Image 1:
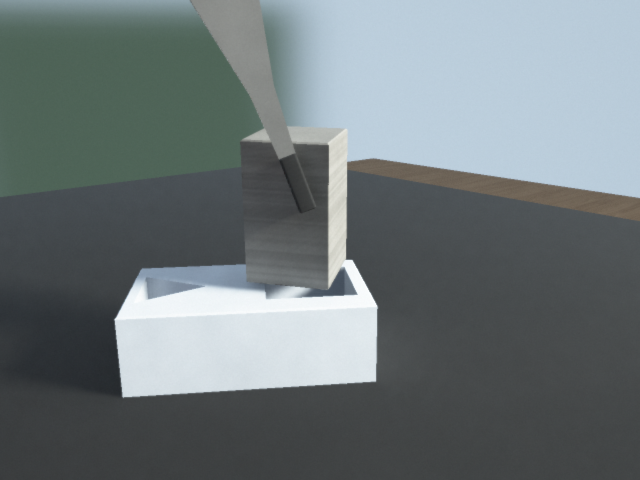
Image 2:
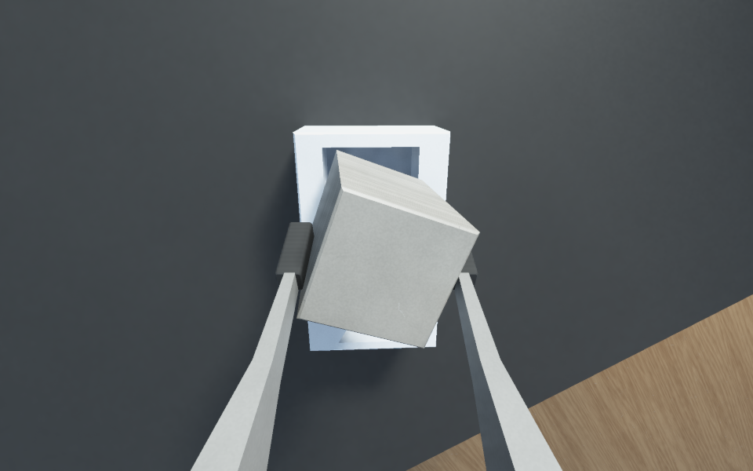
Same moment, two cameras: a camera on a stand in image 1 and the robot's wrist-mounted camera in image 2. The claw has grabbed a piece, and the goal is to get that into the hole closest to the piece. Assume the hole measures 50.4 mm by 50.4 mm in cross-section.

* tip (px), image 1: (298, 270)
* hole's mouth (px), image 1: (308, 281)
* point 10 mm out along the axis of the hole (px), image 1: (307, 265)
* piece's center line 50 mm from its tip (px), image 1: (297, 187)
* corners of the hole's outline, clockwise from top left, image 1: (263, 270), (344, 266), (358, 295), (265, 299)
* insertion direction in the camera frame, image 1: [0.01, 0.96, 0.27]
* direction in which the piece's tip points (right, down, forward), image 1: [0.00, 0.94, 0.34]
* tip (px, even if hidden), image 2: (365, 207)
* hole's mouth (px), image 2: (371, 194)
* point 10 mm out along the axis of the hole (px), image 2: (372, 199)
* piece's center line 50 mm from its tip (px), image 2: (376, 242)
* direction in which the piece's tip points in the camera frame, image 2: [-0.12, -0.35, 0.93]
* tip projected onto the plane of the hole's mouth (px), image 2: (364, 204)
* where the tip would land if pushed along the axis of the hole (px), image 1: (298, 280)
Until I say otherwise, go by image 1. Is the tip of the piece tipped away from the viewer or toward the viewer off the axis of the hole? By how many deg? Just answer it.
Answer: away, 4°
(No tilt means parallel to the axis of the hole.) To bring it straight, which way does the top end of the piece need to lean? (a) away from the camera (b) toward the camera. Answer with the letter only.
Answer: a
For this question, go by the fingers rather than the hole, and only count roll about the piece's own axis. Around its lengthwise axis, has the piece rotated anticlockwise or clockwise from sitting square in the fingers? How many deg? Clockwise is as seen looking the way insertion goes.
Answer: clockwise, 20°
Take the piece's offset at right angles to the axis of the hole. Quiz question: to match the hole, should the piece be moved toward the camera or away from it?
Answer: Toward it
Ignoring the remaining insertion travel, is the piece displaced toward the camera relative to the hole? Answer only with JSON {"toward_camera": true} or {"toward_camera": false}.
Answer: {"toward_camera": false}
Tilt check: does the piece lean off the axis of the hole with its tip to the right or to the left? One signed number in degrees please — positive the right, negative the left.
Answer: 0
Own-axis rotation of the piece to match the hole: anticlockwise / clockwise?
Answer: anticlockwise
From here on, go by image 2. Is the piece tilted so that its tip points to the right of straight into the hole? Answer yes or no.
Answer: no
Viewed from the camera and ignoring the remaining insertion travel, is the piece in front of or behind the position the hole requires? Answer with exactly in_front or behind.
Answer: behind
